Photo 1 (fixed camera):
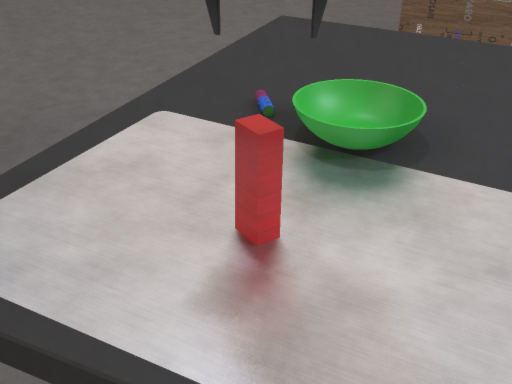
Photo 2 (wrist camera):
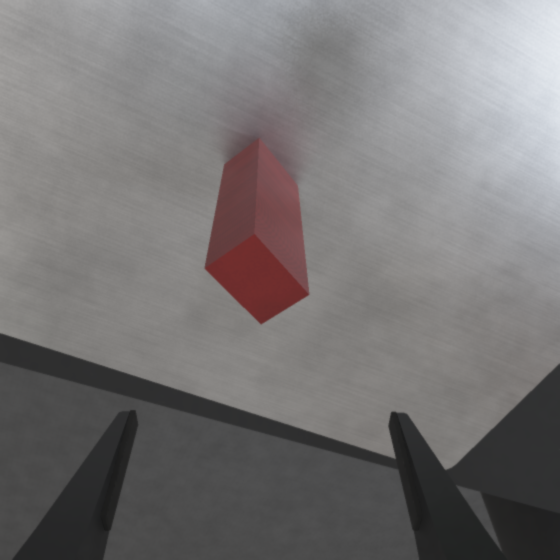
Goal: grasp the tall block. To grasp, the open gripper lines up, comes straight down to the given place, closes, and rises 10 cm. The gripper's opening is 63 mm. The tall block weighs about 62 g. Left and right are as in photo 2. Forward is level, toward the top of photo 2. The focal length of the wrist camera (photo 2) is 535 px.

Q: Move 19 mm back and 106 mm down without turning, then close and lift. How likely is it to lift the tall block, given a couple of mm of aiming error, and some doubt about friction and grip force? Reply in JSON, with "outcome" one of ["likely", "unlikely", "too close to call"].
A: {"outcome": "too close to call"}

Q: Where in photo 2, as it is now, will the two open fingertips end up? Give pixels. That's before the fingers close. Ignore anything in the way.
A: (194, 258) and (339, 259)

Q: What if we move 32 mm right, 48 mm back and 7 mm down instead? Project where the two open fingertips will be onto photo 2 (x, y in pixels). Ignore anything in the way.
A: (268, 504) and (469, 504)

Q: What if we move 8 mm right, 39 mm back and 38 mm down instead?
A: (199, 409) and (379, 410)
